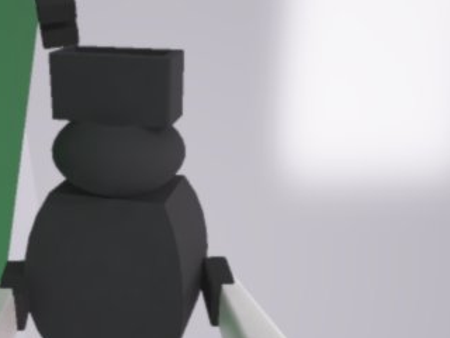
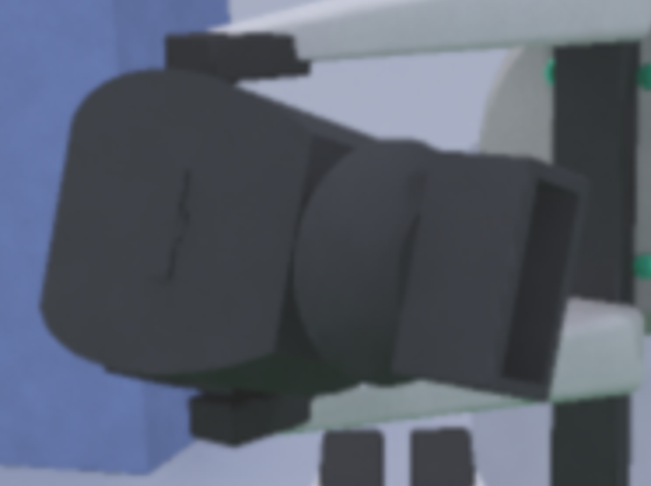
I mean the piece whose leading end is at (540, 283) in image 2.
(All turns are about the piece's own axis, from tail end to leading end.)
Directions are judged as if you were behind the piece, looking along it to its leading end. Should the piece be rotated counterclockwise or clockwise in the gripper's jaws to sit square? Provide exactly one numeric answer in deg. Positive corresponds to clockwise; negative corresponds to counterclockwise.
18.5

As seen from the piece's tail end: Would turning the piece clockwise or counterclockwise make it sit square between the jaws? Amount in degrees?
clockwise, 18.5°

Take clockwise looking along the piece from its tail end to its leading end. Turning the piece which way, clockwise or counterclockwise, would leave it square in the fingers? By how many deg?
clockwise, 18.5°

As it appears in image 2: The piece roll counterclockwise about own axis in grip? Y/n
no
